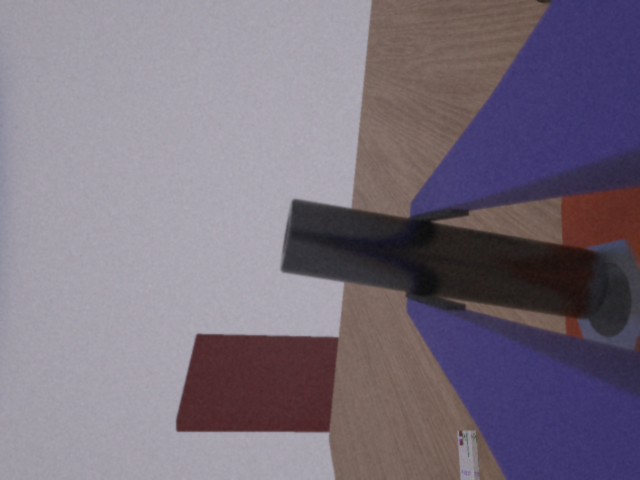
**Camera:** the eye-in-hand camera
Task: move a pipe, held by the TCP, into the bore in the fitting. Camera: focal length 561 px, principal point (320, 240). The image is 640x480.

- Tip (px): (585, 284)
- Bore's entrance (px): (606, 299)
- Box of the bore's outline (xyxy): [584, 261, 631, 337]
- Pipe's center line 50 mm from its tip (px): (413, 256)
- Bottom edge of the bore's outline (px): (606, 337)
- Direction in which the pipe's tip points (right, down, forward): [0.98, 0.16, 0.11]
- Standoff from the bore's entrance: 2.5 mm
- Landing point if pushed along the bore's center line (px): (594, 284)
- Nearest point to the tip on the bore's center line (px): (597, 298)
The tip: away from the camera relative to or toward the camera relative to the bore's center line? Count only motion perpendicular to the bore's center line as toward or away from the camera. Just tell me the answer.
Away
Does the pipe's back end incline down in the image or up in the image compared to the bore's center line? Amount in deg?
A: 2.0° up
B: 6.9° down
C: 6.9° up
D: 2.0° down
C
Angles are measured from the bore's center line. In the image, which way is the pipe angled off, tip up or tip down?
Tip down
